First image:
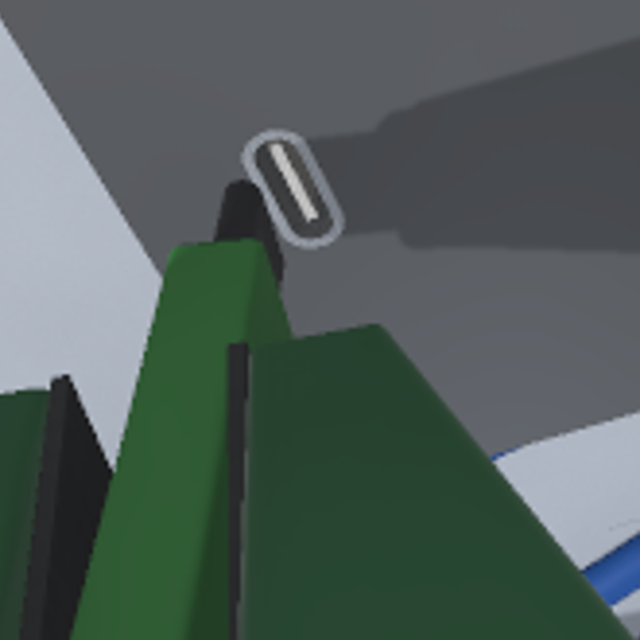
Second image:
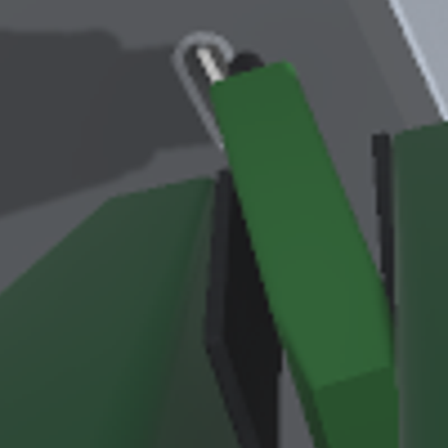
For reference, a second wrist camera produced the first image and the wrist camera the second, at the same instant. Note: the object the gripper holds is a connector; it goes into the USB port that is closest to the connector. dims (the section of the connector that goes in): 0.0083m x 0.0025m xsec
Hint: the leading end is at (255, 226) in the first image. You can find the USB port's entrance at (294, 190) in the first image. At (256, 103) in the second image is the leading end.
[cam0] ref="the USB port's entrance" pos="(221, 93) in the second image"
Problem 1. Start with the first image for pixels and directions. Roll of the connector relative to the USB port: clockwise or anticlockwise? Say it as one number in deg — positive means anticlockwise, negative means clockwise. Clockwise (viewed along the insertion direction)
-10

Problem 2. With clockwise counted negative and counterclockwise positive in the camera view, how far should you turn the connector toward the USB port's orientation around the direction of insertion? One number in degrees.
+10°

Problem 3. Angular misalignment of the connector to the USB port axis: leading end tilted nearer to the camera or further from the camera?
Nearer

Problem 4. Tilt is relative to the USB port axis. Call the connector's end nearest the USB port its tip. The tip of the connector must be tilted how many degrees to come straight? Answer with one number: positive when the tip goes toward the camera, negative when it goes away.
-3°

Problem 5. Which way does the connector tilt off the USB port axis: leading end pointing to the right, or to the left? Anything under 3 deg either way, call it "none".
Right

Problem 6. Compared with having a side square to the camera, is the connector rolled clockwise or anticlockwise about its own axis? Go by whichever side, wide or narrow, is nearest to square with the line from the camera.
Anticlockwise
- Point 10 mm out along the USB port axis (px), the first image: (301, 293)
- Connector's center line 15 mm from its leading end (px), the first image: (219, 408)
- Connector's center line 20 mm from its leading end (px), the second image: (300, 232)
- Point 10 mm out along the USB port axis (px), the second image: (216, 160)
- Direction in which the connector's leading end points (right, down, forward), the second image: [-0.16, -0.45, 0.88]
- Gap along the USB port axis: 2.9 mm
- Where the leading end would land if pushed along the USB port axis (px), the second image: (257, 85)
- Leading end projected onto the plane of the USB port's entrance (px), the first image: (254, 198)

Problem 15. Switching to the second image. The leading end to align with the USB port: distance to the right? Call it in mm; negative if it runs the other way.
-2.5

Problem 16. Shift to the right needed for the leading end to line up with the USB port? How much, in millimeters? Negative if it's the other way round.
-2.5
